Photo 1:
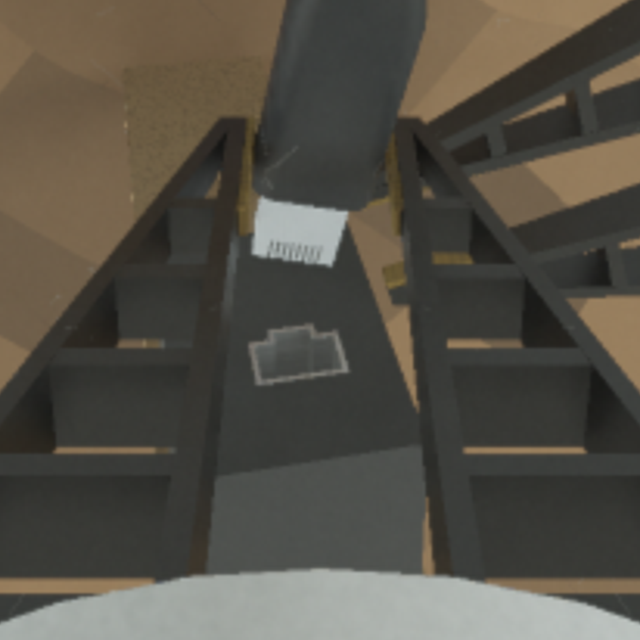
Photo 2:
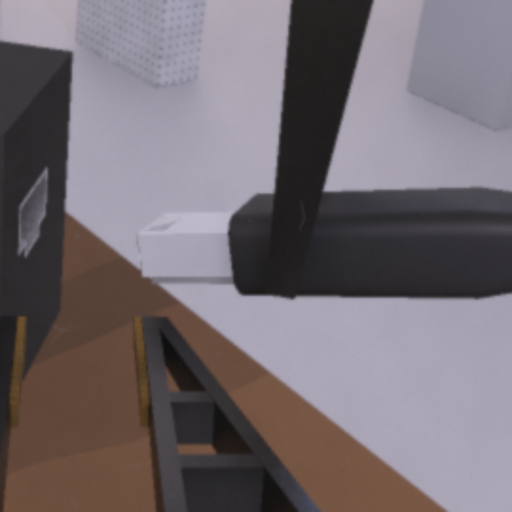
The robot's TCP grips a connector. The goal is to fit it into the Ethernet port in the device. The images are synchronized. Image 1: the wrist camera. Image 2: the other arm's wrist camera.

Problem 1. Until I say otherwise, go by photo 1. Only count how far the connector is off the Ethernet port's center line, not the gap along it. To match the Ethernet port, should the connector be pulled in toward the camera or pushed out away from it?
Pulled in

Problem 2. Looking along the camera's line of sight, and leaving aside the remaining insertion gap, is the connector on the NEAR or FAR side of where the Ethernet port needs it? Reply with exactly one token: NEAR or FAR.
FAR

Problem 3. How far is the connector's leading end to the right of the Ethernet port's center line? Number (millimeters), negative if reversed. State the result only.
-0.7

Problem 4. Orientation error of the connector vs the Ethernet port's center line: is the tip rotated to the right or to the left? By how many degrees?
Left, 10 deg

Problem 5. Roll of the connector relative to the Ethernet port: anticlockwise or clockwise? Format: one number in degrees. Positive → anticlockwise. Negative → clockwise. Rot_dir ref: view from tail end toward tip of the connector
-11

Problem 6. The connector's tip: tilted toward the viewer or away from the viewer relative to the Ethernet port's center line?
Away

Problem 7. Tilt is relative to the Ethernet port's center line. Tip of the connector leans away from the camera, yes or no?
Yes

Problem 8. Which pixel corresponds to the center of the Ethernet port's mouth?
(298, 357)

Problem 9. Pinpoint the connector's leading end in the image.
(293, 242)

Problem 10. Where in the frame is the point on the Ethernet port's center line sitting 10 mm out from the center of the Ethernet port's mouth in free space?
(297, 304)

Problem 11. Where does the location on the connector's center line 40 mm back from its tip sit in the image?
(346, 42)

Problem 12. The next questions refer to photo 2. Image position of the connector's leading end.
(152, 244)

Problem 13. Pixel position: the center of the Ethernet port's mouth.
(33, 210)

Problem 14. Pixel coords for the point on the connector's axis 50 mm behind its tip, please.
(498, 241)

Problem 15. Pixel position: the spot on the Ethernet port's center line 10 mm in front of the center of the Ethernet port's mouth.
(94, 221)

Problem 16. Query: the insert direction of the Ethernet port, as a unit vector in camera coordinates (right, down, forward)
[-0.96, -0.16, 0.22]

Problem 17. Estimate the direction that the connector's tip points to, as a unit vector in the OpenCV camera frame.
[-0.89, 0.05, 0.44]

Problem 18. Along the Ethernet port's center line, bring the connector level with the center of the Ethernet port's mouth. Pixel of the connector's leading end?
(33, 221)

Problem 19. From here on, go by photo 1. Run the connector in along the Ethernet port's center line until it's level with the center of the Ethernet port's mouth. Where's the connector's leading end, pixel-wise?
(293, 347)
